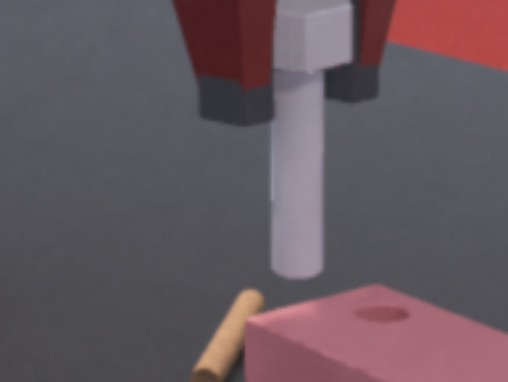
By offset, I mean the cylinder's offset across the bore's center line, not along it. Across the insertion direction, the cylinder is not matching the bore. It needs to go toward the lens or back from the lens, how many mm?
Toward the lens, 18.8 mm.
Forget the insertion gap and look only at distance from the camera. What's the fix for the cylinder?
Move it toward the camera.
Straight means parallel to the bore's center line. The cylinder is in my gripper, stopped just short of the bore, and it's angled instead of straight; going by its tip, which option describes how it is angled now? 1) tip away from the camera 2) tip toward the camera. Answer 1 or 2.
1
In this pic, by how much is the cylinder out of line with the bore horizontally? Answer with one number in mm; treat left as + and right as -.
+18.0 mm
